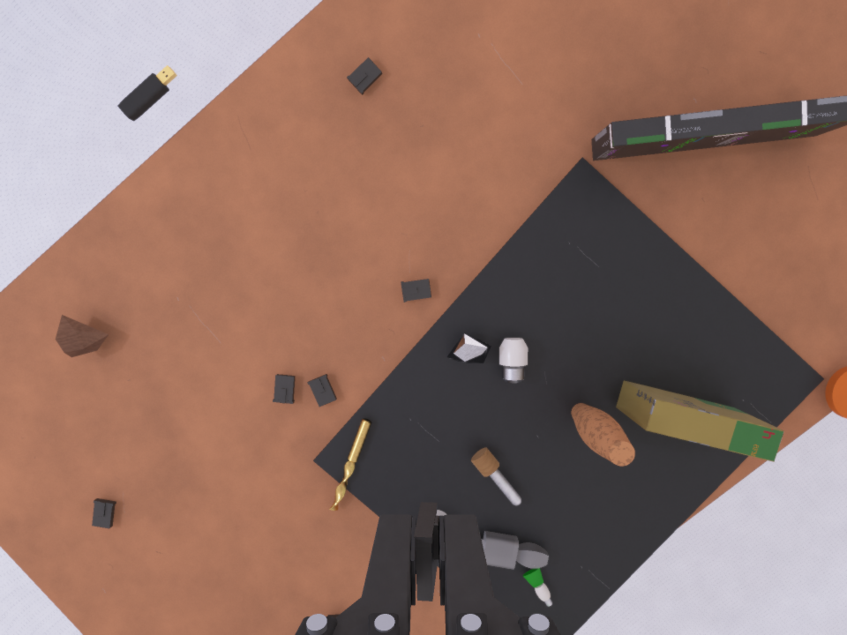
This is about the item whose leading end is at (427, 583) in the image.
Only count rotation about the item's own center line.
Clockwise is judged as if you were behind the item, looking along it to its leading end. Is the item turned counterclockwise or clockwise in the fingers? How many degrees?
6° clockwise

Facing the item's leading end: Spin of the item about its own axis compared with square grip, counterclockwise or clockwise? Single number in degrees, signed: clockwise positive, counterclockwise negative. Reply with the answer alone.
-6

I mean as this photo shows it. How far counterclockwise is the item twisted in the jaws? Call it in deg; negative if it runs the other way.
-6
